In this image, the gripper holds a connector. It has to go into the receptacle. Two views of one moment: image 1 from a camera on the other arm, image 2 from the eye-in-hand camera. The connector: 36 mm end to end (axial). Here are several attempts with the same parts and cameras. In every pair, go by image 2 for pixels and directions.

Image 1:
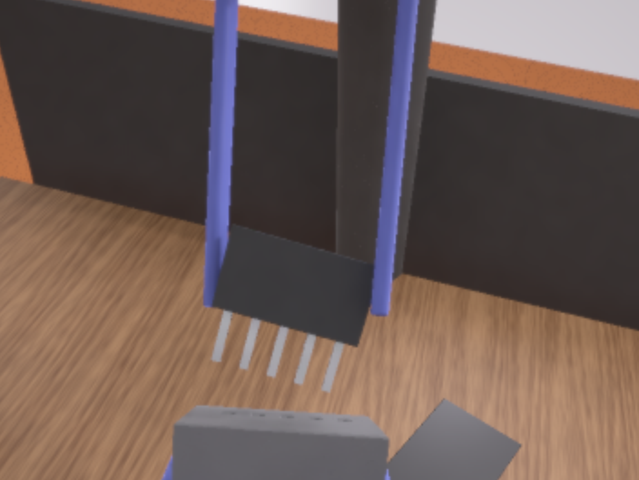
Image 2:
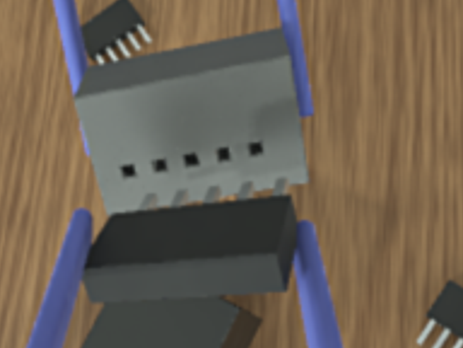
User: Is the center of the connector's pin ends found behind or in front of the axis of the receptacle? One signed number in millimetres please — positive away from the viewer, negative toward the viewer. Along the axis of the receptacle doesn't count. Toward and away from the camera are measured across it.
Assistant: +2

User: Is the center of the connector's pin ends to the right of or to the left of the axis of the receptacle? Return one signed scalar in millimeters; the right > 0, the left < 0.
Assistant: +6

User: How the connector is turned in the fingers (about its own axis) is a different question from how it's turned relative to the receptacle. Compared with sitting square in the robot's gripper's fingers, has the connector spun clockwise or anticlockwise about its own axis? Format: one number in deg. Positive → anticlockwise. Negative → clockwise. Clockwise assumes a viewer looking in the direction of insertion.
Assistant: +17

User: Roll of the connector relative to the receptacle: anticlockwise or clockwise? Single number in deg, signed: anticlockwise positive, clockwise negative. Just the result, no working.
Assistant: +3

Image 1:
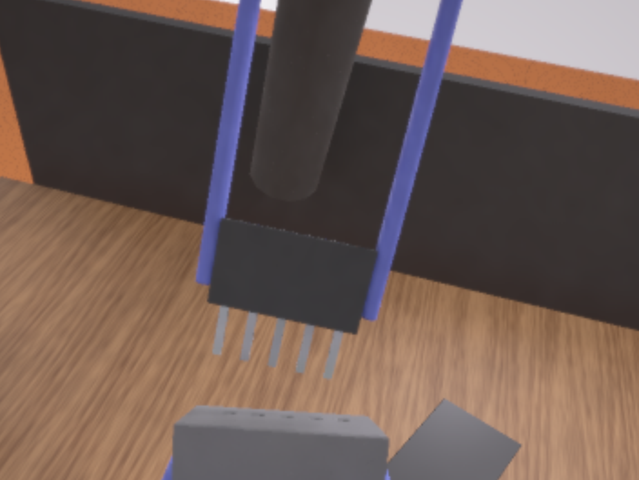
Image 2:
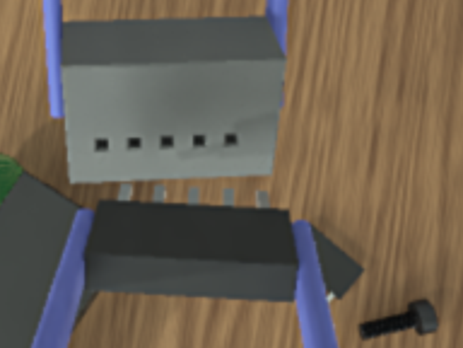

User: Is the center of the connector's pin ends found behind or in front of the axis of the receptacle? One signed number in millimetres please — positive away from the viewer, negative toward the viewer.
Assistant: +6

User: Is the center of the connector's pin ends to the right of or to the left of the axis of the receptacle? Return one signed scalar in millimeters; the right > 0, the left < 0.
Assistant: +4

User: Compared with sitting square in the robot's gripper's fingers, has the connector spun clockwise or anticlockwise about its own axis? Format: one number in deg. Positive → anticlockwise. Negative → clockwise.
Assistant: 0

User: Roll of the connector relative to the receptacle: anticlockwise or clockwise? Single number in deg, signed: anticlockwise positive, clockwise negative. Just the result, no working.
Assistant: -1

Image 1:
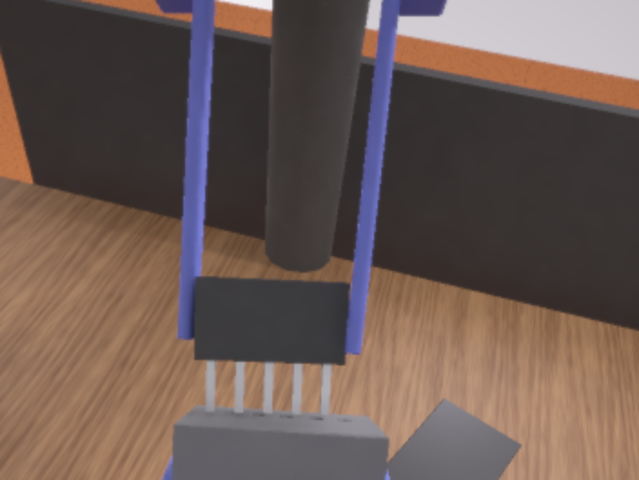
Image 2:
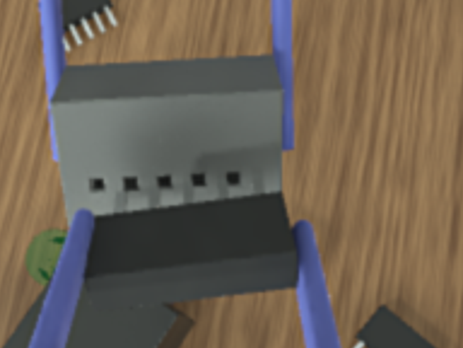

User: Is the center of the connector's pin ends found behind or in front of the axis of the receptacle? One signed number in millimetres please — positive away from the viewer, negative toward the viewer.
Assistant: +1

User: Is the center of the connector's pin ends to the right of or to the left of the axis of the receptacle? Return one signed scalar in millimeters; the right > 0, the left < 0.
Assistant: +6

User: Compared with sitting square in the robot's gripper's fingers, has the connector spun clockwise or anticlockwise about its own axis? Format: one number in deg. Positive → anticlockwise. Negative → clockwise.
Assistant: +11

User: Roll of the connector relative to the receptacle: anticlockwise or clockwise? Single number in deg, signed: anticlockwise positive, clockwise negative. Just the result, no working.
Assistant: +5
